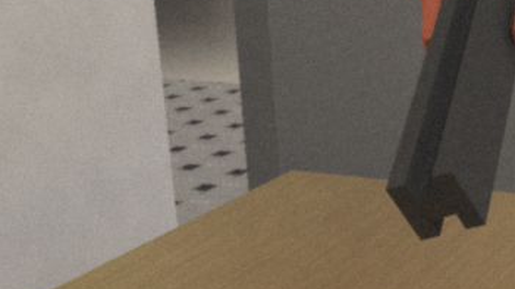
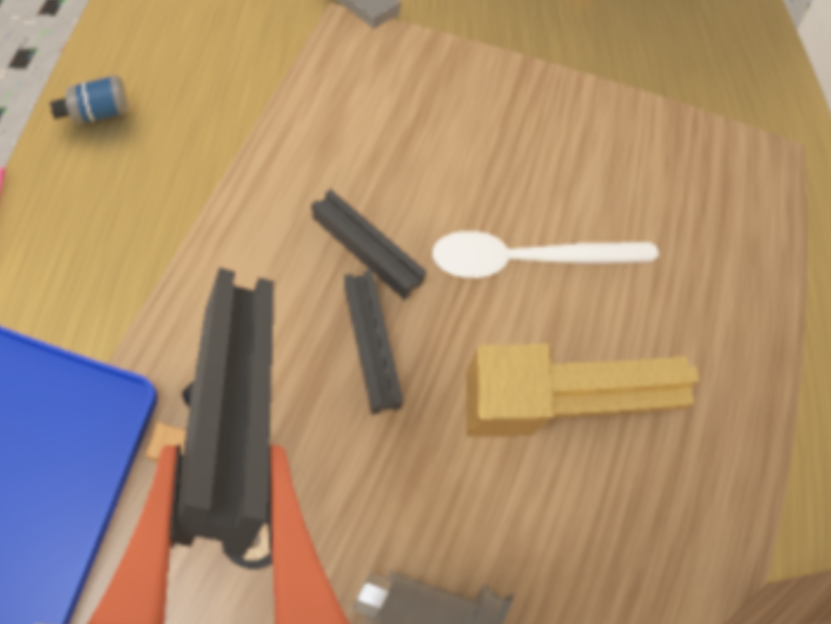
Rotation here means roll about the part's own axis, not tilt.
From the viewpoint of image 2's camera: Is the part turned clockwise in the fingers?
Yes
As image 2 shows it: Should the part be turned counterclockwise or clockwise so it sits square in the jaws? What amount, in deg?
Counterclockwise, 16°
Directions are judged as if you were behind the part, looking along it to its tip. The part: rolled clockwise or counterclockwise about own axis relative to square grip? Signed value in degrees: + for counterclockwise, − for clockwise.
-16
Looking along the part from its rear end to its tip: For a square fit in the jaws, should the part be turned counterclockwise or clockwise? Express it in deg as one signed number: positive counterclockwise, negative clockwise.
16
